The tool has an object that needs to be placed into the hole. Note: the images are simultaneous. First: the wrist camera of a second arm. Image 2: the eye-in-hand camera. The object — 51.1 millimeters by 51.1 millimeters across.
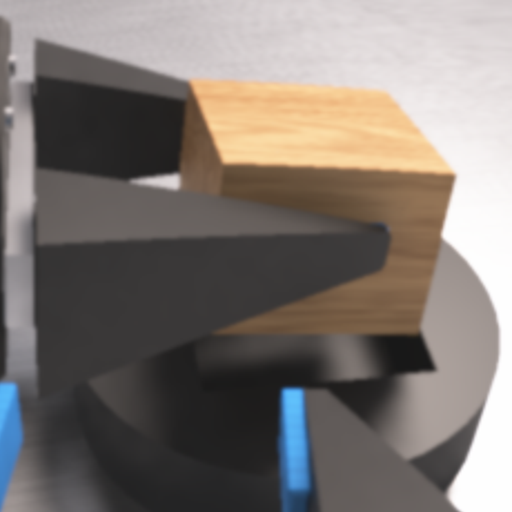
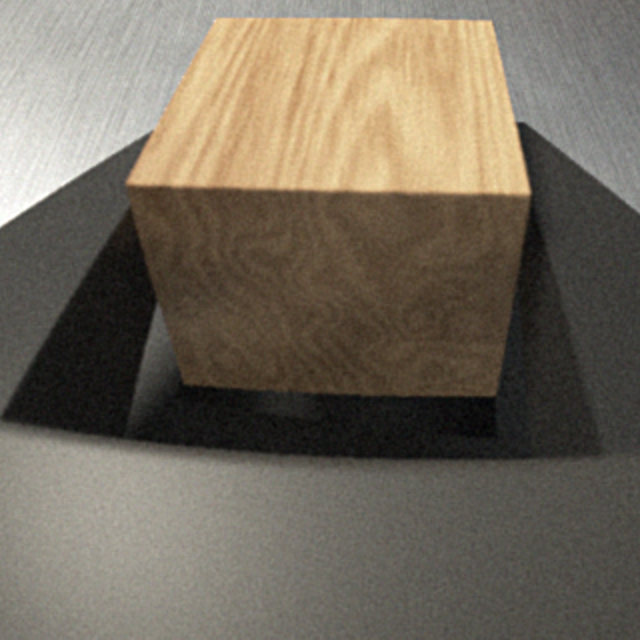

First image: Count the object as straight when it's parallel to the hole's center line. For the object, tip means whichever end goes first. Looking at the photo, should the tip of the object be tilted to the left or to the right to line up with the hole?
To the right.

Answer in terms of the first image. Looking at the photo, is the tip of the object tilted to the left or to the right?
To the left.

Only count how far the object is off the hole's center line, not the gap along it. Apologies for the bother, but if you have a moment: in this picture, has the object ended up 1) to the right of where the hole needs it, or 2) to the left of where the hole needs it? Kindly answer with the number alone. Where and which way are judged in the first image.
2

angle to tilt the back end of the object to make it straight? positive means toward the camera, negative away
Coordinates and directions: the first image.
+11.1°

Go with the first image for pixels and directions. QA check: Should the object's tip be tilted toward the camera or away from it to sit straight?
The tip should be tilted 11.1° away from the camera.

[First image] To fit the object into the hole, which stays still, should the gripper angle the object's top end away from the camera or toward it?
Angle the top end 11.1 degrees toward the camera.
